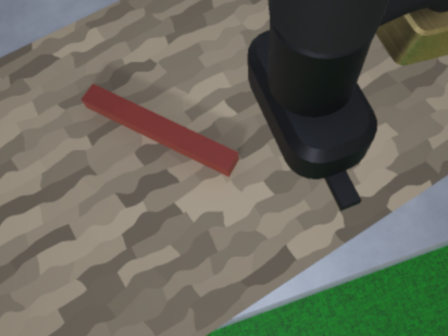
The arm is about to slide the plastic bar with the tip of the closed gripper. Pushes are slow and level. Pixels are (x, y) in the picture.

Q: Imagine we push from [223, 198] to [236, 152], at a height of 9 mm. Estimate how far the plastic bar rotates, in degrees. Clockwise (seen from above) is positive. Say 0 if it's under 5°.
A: -14
